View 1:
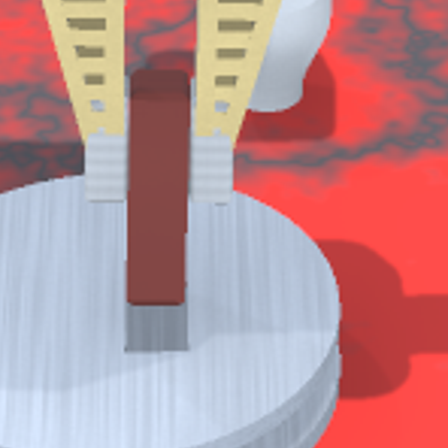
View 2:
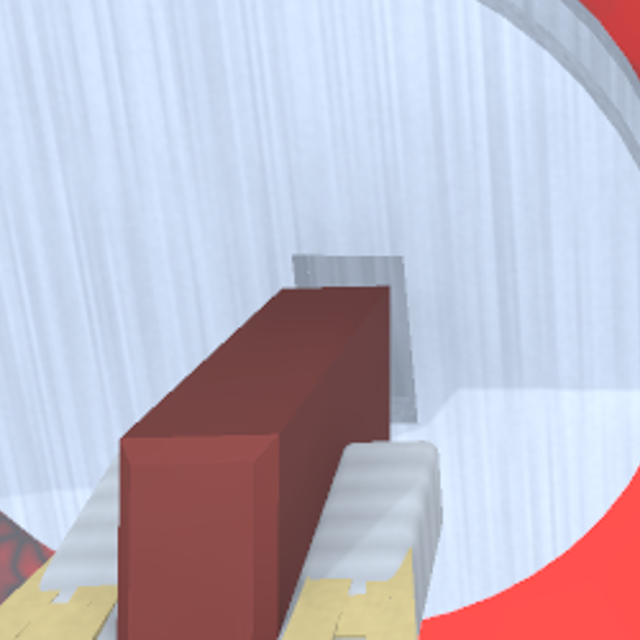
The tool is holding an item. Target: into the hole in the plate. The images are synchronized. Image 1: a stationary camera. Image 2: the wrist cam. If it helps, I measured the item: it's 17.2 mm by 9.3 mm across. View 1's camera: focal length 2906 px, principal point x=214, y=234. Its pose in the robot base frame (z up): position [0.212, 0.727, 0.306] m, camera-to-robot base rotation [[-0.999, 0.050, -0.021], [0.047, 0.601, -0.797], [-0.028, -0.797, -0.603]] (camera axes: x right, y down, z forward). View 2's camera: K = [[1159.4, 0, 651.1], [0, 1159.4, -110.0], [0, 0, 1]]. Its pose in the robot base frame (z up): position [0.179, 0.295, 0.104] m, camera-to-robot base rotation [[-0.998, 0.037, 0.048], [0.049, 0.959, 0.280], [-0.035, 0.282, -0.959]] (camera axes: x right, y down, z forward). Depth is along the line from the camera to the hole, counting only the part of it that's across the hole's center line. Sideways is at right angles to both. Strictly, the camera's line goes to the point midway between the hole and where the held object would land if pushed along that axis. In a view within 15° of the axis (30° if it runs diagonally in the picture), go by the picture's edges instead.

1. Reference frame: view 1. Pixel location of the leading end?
x=155, y=291

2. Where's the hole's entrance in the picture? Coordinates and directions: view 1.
x=156, y=316

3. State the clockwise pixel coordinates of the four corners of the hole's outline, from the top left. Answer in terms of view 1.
x=125, y=282, x=187, y=280, x=188, y=351, x=124, y=353

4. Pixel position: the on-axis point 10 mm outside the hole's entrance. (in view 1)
x=154, y=267

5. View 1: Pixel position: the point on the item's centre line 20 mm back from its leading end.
x=158, y=170

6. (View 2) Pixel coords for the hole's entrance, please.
x=356, y=341

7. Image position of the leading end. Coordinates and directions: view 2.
x=338, y=384

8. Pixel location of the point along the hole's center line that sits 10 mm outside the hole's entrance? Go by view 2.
x=322, y=419

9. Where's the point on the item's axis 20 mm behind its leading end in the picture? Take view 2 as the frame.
x=268, y=486

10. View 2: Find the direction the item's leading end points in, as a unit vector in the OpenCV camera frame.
[-0.02, 0.07, 1.00]

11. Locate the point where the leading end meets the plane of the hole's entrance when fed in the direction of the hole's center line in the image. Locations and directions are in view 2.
x=356, y=343

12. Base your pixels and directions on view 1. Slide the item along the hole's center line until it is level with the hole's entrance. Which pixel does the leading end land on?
x=156, y=317

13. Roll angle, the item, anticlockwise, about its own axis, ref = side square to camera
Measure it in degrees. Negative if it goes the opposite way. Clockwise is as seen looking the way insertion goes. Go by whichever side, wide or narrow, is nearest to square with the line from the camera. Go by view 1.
0

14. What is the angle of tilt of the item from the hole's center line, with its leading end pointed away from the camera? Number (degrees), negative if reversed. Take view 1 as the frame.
-20

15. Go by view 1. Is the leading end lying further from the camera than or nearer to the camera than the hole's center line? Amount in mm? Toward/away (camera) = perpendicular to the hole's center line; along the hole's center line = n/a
0 mm

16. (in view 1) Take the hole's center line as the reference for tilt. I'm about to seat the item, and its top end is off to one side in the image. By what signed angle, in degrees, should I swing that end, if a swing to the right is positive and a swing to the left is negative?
-4°
